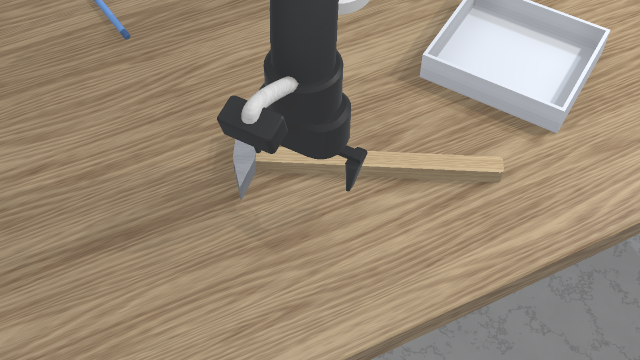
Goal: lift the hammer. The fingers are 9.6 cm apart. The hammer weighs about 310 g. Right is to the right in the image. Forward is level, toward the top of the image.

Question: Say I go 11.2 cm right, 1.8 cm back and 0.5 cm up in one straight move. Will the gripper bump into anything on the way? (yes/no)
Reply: no
